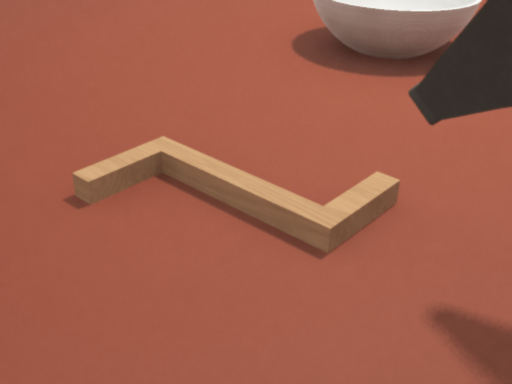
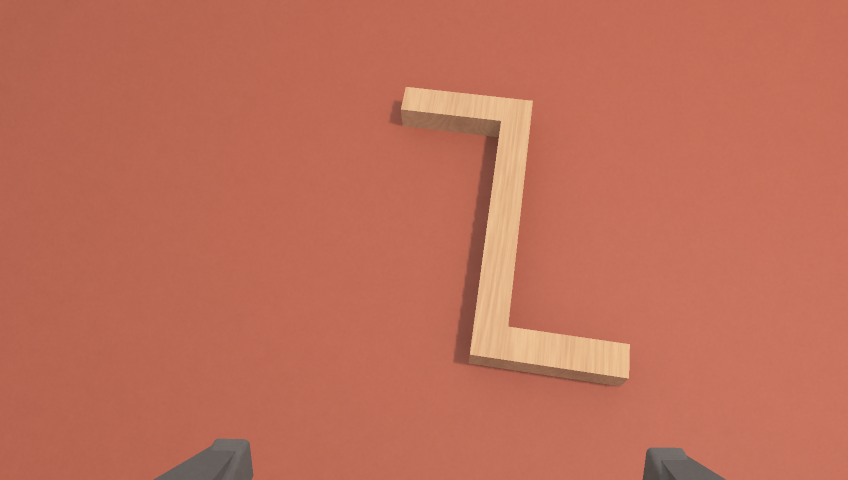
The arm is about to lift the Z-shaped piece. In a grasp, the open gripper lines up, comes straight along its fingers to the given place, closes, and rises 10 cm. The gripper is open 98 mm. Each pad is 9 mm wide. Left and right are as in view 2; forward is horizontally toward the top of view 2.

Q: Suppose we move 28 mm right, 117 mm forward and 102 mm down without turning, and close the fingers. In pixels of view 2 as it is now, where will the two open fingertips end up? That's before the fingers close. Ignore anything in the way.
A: (398, 226) and (605, 227)

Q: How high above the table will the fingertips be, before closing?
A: 11 mm

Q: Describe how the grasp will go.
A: It's held firmly, and lifts cleanly.

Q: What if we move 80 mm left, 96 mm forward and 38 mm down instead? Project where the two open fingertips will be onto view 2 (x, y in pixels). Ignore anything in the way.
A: (100, 203) and (359, 205)
